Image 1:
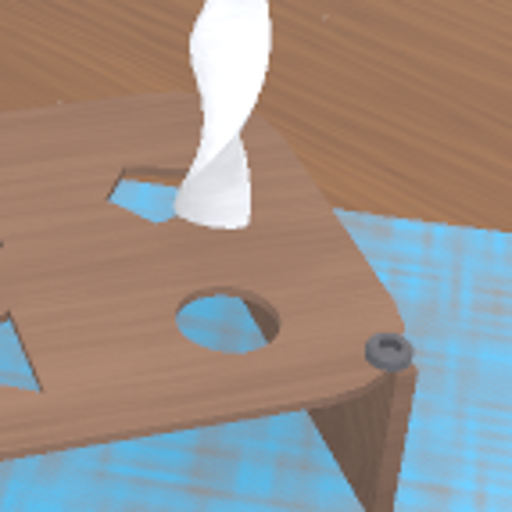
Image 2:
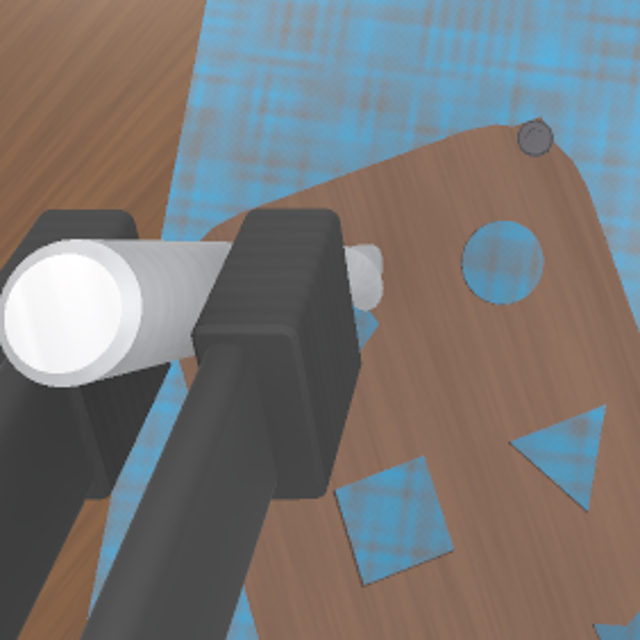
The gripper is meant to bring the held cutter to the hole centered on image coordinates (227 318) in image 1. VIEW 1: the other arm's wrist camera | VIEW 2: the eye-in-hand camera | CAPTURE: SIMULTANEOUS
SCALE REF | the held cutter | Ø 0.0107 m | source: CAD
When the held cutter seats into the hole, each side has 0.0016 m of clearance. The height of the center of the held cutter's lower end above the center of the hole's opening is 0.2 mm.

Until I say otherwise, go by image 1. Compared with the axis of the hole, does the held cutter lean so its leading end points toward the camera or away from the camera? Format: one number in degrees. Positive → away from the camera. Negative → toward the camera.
+1

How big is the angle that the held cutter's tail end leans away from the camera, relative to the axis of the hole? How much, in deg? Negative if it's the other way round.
-1

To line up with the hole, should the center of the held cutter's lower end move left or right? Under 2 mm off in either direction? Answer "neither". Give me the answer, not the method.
right

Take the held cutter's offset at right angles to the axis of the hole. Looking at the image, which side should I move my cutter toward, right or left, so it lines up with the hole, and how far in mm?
Right, 4 mm

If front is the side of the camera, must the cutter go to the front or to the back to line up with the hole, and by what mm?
To the front, 22 mm.

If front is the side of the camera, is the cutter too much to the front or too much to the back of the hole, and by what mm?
Too much to the back, 22 mm.

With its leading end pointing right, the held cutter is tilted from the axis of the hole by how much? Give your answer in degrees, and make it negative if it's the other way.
0

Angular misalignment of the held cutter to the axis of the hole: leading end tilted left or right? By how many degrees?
0°

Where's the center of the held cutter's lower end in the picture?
(211, 216)

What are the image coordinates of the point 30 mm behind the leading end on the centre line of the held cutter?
(230, 34)

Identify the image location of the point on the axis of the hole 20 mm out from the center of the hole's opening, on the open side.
(241, 195)

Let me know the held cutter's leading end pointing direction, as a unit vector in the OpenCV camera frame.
[-0.02, 0.81, 0.59]

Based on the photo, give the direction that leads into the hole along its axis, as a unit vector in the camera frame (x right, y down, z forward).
[-0.01, 0.81, 0.58]

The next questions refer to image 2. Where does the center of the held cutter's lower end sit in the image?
(366, 277)

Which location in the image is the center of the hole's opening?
(502, 262)

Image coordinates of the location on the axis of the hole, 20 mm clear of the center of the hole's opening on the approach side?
(489, 264)

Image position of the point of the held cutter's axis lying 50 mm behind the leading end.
(286, 286)

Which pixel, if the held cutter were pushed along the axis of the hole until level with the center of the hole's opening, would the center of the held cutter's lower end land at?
(367, 277)

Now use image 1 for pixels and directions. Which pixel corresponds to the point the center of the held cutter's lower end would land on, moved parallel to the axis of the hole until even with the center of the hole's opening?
(211, 217)
